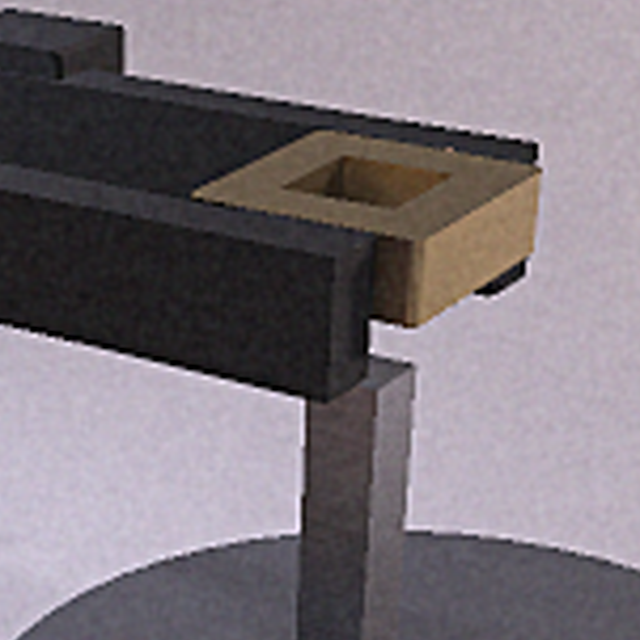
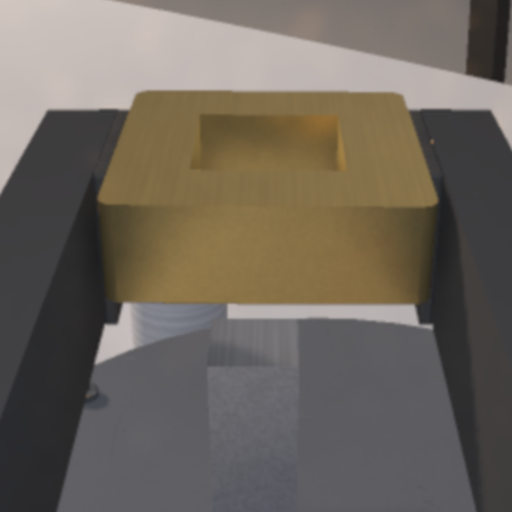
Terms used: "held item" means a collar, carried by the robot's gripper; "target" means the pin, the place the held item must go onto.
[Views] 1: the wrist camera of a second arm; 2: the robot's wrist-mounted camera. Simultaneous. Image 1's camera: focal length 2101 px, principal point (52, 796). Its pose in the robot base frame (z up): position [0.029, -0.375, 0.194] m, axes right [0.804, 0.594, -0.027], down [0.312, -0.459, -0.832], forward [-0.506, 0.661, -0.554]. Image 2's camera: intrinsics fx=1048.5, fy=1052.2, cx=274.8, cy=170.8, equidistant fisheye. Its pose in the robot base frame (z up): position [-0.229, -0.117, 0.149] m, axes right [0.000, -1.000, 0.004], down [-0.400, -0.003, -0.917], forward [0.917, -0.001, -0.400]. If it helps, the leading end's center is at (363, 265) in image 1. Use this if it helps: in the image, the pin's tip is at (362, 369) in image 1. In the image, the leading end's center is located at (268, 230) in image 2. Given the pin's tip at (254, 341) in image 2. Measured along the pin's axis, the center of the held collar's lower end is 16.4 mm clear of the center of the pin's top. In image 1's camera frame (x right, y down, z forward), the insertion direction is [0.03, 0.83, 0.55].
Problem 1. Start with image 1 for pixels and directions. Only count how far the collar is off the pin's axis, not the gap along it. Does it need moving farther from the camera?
Yes.
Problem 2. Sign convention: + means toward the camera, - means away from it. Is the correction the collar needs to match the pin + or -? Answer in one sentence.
The correction is -.
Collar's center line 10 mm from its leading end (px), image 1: (367, 196)
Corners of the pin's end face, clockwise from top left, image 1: (307, 373), (347, 348), (416, 364), (377, 390)
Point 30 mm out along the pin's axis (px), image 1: (374, 167)
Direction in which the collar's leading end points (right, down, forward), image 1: [0.03, 0.83, 0.56]
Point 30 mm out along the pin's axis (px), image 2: (252, 130)
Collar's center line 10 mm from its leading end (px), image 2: (268, 157)
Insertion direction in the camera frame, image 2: [0.00, 0.92, 0.40]
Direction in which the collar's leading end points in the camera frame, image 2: [-0.01, 0.92, 0.40]
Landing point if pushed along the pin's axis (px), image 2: (268, 341)
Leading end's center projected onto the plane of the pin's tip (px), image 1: (357, 373)
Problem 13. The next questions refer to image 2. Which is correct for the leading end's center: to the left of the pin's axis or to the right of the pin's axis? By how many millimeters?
1.9 mm right
